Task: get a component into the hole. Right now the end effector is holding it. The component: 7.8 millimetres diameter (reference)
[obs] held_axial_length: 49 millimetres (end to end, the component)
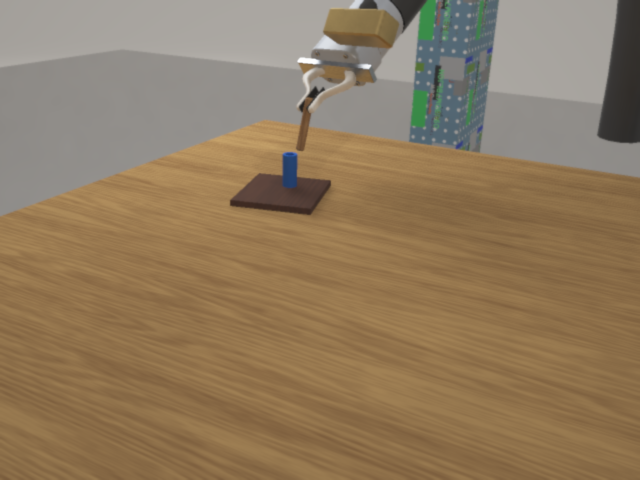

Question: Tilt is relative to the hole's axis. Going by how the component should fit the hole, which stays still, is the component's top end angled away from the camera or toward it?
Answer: The top end is angled 10 degrees away from the camera.
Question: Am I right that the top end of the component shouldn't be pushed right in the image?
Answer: Yes
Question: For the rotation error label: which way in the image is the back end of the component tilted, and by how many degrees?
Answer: Right, 10°
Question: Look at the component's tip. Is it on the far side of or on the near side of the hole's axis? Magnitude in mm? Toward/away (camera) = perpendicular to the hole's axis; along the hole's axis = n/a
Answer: Unclear from this view: somewhere between 1 mm to the near side and 13 mm to the far side. A closer look or another angle would help.
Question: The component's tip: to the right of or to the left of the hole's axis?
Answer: right
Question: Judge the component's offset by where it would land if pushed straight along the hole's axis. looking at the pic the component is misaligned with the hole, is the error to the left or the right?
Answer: to the right
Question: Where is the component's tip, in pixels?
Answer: (299, 150)
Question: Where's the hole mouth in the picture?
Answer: (290, 153)
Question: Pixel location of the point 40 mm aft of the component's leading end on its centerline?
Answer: (308, 107)
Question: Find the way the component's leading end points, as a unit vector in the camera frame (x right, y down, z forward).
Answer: [-0.20, 0.96, 0.21]
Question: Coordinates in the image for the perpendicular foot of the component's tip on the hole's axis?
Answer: (290, 152)
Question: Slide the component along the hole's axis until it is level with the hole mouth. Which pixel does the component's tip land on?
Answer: (299, 152)
